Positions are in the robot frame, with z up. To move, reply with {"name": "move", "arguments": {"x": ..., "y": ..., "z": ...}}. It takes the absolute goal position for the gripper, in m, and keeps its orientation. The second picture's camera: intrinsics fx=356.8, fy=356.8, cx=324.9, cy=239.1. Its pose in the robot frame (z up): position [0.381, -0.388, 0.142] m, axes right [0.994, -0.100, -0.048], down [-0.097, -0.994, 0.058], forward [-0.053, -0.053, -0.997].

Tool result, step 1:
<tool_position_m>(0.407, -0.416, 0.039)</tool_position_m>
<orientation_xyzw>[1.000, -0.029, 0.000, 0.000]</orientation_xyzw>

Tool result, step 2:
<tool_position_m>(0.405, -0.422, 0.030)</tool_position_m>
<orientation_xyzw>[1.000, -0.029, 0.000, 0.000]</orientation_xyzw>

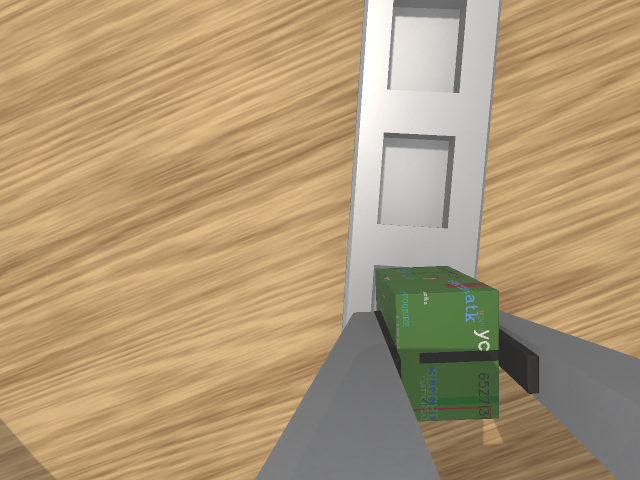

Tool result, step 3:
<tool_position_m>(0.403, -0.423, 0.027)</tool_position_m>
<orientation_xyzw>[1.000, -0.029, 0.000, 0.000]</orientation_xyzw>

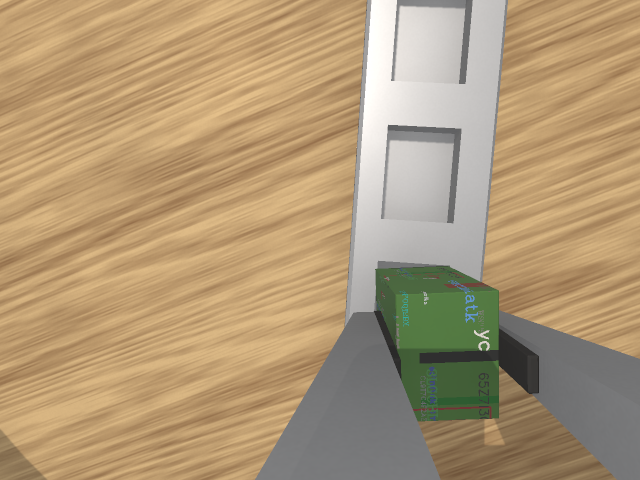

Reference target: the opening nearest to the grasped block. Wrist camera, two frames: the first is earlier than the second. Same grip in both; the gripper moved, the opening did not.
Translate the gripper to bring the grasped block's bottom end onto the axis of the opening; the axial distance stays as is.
{"name": "move", "arguments": {"x": 0.403, "y": -0.423, "z": 0.027}}
